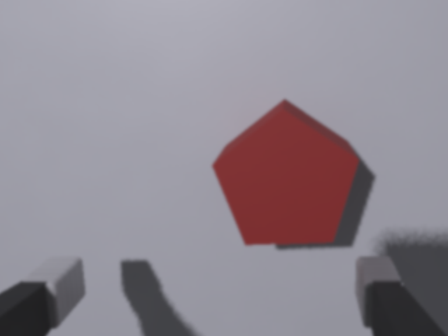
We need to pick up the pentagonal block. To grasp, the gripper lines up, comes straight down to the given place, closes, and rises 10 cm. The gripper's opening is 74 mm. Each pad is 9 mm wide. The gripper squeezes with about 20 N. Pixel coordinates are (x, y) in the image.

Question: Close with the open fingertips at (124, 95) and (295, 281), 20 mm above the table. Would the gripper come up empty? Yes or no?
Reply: Yes
